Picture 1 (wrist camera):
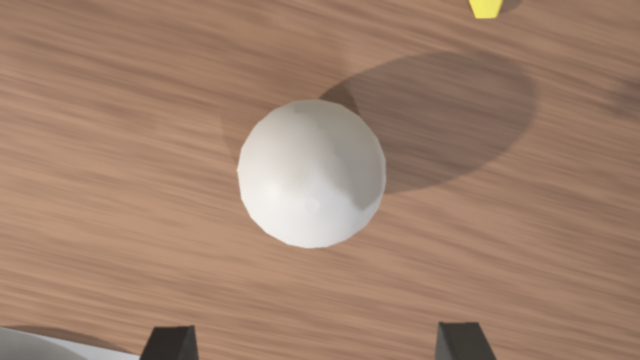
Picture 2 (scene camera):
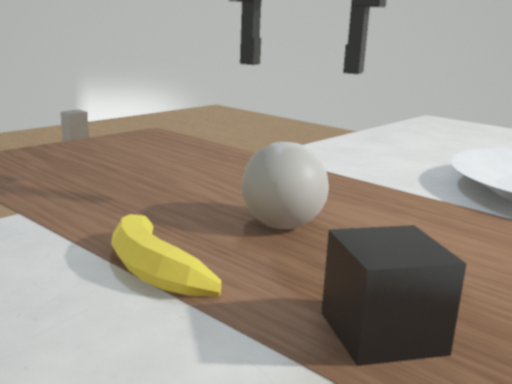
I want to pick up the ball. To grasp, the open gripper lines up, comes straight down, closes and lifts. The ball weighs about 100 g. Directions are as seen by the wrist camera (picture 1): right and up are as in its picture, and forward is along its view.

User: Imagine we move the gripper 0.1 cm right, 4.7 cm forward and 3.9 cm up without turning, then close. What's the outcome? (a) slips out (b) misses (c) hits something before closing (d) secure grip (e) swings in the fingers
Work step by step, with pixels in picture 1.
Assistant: Open fingertips: [229, 207] and [409, 205]
Their height above the table: 6.6 cm
Way in: clear.
The fingers overlap it by 0.3 cm from their tips.
They meet a corner or a slope.
That's too steep for friction to hold.
Answer: a
